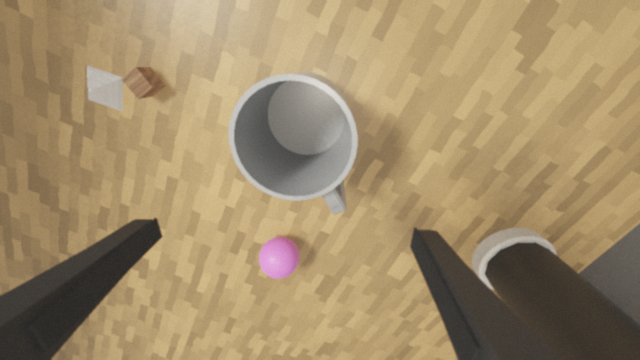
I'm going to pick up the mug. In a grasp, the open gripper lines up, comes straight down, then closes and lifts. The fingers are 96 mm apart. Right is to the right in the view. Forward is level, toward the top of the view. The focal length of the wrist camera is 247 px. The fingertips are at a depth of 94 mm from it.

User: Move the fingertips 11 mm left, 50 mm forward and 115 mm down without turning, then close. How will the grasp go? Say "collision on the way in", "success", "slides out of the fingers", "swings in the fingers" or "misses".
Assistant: slides out of the fingers

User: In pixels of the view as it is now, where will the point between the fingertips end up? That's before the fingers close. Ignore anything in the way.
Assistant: [293, 78]

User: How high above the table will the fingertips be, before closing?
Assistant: 72 mm

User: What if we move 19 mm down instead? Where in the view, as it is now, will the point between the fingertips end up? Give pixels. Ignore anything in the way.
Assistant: [291, 206]

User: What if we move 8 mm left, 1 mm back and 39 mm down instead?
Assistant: [281, 188]

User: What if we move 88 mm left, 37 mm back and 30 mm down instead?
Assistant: [142, 250]

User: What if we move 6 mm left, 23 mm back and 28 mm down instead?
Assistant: [283, 234]

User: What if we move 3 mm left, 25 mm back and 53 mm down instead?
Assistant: [297, 213]

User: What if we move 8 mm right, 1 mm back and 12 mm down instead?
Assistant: [306, 217]

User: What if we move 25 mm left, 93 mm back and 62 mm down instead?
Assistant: [272, 282]
